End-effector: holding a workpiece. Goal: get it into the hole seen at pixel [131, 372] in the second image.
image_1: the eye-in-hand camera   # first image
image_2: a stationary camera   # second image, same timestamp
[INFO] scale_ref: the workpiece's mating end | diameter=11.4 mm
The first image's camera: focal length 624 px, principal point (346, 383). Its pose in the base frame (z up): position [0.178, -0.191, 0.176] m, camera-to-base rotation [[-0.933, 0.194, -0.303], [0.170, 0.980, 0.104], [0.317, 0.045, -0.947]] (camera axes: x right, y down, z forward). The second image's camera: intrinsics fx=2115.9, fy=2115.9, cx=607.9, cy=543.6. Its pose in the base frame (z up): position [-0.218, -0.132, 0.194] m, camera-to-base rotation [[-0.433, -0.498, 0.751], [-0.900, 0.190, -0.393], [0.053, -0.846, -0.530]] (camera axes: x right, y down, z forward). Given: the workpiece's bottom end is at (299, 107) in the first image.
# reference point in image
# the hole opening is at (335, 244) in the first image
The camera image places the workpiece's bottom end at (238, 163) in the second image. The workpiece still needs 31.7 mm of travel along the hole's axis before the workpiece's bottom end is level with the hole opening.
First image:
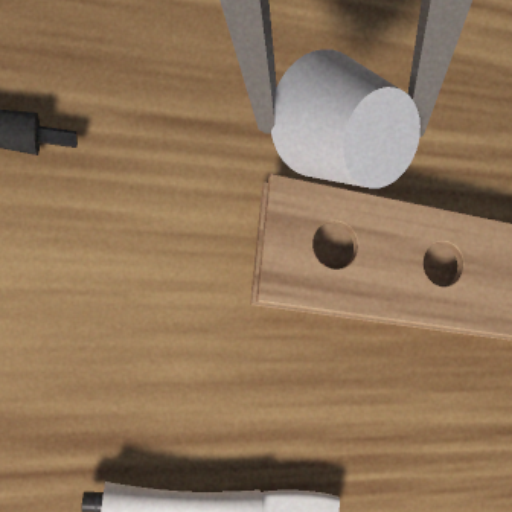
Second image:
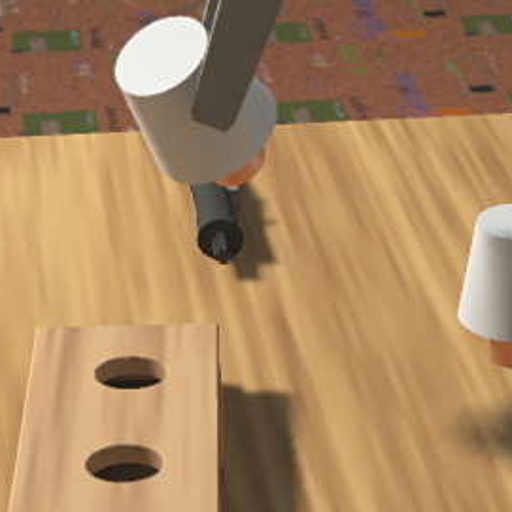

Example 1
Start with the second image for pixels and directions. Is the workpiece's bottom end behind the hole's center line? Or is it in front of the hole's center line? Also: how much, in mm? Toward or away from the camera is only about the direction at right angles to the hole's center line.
19.8 mm behind
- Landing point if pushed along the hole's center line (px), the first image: (269, 152)
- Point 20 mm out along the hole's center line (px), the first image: (360, 231)
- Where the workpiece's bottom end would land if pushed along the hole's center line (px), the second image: (245, 319)

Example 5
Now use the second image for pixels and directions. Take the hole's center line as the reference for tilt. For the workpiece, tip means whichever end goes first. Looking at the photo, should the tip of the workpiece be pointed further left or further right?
It should be pointed further left.

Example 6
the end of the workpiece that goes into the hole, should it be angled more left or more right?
left
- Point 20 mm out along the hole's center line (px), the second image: (123, 271)
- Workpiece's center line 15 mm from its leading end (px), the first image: (339, 122)

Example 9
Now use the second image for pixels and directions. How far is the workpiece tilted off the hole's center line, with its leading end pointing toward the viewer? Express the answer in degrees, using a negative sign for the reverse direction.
-23

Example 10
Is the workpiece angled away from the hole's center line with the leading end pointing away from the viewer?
Yes
